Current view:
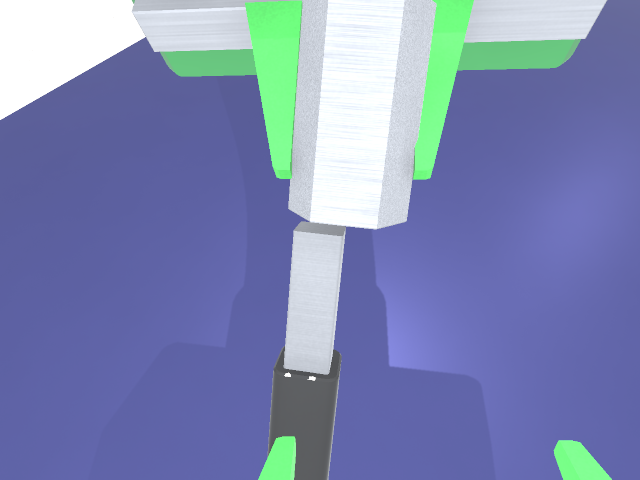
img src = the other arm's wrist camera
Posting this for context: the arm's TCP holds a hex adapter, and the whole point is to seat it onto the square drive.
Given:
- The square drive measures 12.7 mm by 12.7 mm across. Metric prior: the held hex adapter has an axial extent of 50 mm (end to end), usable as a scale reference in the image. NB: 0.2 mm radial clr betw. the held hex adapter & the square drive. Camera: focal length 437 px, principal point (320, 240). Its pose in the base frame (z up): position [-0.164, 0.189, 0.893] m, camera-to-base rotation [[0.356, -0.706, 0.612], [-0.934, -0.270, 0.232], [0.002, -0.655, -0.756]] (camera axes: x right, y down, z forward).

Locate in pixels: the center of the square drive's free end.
(320, 228)

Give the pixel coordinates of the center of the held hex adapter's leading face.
(346, 215)

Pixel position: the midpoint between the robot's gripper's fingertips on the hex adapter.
(351, 174)

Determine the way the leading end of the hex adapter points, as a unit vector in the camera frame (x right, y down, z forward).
[-0.09, 0.97, 0.24]

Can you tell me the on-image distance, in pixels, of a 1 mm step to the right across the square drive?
3.8

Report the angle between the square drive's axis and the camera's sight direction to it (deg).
77.5°

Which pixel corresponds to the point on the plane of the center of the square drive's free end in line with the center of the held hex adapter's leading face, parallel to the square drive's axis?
(344, 234)

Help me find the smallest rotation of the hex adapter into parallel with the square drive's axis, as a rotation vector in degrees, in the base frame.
[0, 0, 0]

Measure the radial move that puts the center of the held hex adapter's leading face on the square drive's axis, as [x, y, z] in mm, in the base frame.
[1.9, 7.2, -2.4]

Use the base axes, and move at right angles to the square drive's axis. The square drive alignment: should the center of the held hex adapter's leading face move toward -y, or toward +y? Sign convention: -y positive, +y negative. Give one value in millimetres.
-7.2

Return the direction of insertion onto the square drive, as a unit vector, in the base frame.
[-0.56, -0.12, -0.82]

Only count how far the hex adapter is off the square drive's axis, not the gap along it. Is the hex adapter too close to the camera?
Yes.
